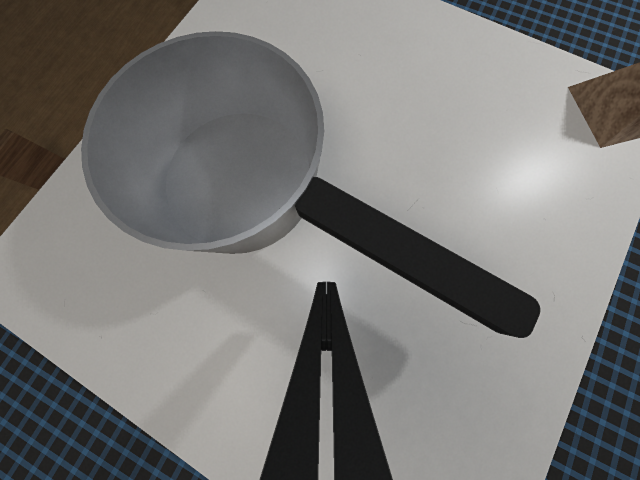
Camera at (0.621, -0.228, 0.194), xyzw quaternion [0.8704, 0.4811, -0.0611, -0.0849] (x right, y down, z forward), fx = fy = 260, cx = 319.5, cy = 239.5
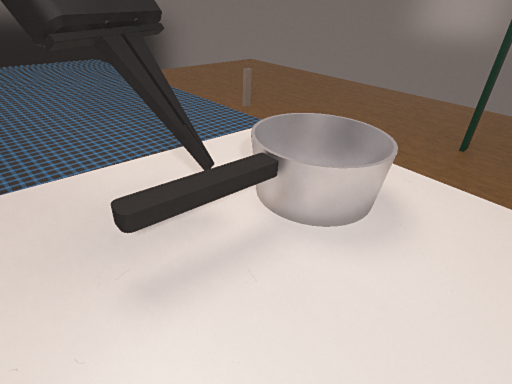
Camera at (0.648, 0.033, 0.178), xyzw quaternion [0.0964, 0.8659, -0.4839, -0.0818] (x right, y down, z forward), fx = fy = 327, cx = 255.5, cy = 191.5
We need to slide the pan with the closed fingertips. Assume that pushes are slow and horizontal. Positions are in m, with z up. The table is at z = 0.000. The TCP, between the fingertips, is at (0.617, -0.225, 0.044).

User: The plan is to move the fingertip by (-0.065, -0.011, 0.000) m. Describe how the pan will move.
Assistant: It slides along with almost no turn.

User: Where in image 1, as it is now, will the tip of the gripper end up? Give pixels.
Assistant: (254, 203)

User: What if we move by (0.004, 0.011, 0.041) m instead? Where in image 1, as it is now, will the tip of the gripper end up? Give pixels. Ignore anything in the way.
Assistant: (354, 275)

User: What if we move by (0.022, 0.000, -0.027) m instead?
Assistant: (344, 315)
